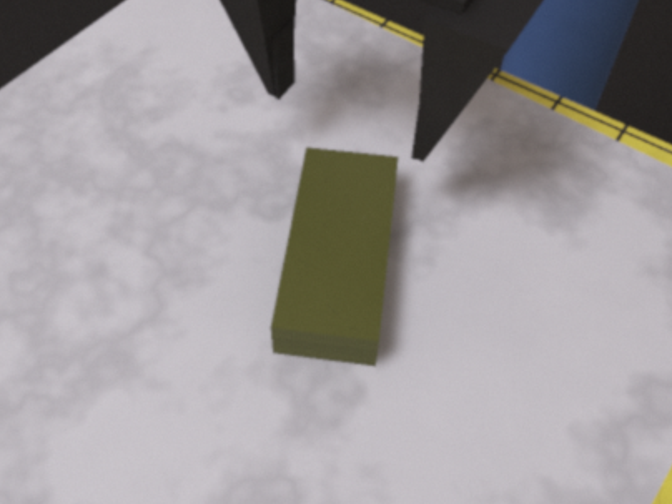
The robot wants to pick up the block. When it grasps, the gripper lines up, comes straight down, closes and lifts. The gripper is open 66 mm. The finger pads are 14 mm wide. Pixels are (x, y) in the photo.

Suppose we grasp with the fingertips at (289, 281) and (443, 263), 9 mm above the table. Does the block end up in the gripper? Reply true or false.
false
